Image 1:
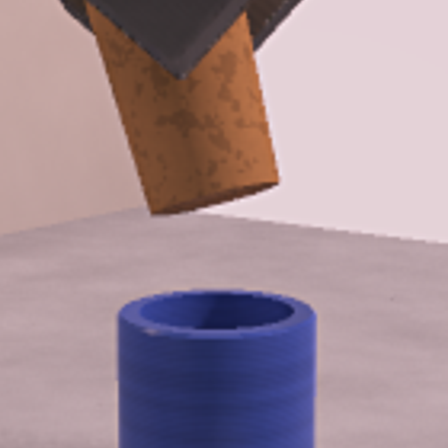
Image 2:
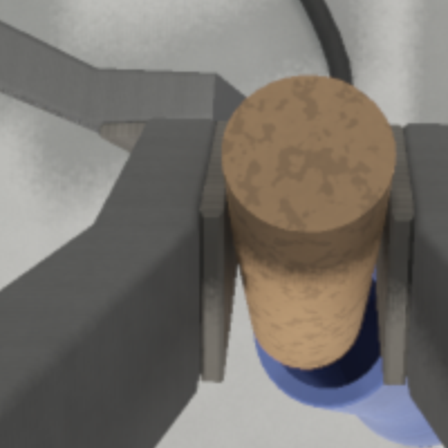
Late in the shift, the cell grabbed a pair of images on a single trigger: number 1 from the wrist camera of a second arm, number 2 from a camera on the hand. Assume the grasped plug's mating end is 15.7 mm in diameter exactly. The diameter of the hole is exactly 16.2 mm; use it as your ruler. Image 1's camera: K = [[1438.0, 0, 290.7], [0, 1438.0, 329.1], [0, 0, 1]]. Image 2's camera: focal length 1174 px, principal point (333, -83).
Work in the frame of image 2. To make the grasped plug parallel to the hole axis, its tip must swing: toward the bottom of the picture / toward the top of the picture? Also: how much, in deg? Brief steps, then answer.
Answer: Tip at (305, 311)
30 mm back along its center line: (307, 202)
If it were straight, that would be at (232, 277)
The difference has a component of 75.2 px toward the top of the picture
At about 10.1 px/mm, that's 75.2 / 10.1 = 7.4 mm
Its rear end leans asin(7.4 / 30) = 14° that way, so its tip points toward the bottom of the picture
Answer: Up, 14°
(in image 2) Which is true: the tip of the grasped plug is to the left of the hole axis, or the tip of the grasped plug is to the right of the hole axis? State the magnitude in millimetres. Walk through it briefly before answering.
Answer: Tip at (305, 311), hole at (328, 322)
Gap along the axis ≈ 11.7 mm
Pushed straight in, it lands at (327, 322)
Its miss has a component of 1.0 px to the left
Scale that way ≈ 7.43 px/mm
Offset = 1.0 / 7.43 = 0.1 mm
Answer: Left, 0.1 mm
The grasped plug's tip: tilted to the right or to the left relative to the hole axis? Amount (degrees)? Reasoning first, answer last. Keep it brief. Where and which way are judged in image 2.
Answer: Tip at (305, 311)
30 mm back along its center line: (307, 202)
If it were straight, that would be at (232, 277)
The difference has a component of 68.9 px to the right
At about 9.53 px/mm, that's 68.9 / 9.53 = 7.2 mm
Its rear end leans asin(7.2 / 30) = 14° that way, so its tip points to the left
Answer: Left, 14°
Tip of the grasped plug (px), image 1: (215, 199)
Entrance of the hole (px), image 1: (216, 310)
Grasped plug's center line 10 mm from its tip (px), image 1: (191, 104)
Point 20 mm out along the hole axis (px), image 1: (216, 116)
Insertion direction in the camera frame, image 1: [-0.01, 0.97, 0.25]
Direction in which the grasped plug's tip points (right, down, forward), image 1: [0.25, 0.97, 0.01]
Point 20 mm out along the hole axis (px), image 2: (289, 304)
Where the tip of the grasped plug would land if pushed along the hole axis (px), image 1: (216, 310)
